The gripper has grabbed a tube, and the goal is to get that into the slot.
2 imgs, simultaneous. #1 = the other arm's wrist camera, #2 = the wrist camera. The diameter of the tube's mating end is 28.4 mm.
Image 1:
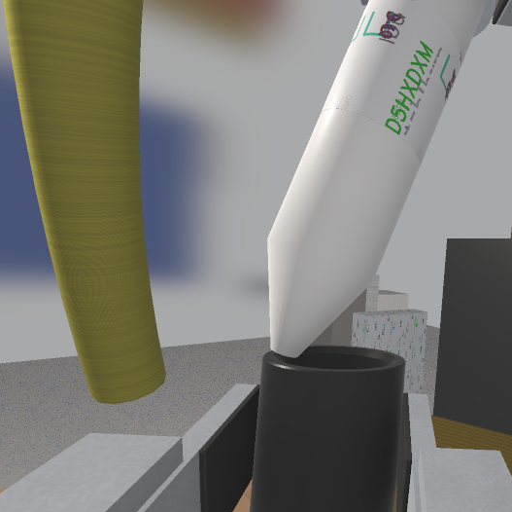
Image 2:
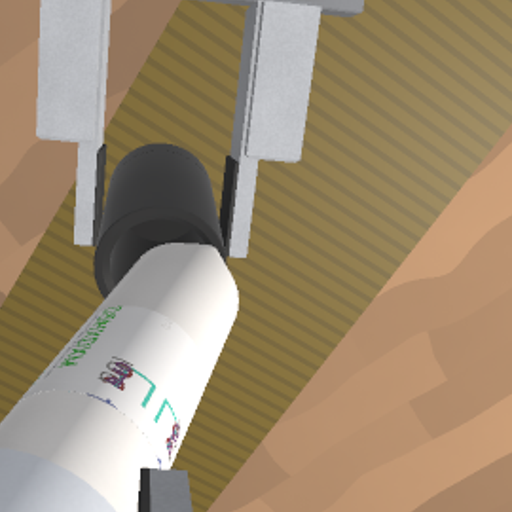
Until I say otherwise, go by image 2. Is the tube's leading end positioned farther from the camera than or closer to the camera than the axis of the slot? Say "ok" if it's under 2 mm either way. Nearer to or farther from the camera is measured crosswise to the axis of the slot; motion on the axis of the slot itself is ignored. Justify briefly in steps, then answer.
Image 2: tip at (207, 256), slot at (160, 269)
Image 1: tip at (284, 352), slot at (337, 355)
Let g be the gap along the axis, d the offset away from image 2's camera, and s the offset to the right in image 2
s ≈ 13.6 mm
In image 2 it looks -3.7 mm out along the axis: 0.44 g + 0.9 d - 0.07 s = -3.7
In image 1 it looks 0.5 mm out along the axis: 0.98 g + 0.18 d = 0.5
Solving: g = 1.2 mm, d = -3.6 mm
Answer: closer
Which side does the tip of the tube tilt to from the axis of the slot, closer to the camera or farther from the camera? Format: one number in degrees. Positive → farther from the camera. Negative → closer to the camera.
2
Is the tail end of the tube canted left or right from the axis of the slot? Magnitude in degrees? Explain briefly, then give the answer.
Tip at (207, 256)
50 mm back along its center line: (152, 344)
If it were straight, that would be at (221, 353)
The difference has a component of 68.7 px left
At about 4.61 px/mm, that's 68.7 / 4.61 = 14.9 mm
Its tail end leans asin(14.9 / 50) = 17° that way, so its tip points right
Answer: left, 17°
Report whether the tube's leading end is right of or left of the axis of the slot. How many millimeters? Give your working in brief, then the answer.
Tip at (207, 256), slot at (160, 269)
Gap along the axis ≈ 1.2 mm
Pushed straight in, it lands at (207, 254)
Its miss has a component of 47.5 px right
Scale that way ≈ 3.5 px/mm
Offset = 47.5 / 3.5 = 13.6 mm
Answer: right, 13.6 mm
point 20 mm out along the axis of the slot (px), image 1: (343, 284)
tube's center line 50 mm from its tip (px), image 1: (357, 176)
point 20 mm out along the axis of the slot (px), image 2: (160, 302)
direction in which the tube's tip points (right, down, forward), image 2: [0.26, -0.42, 0.87]
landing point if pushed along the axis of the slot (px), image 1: (284, 356)
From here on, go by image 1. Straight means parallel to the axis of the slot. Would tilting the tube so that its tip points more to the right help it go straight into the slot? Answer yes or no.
yes
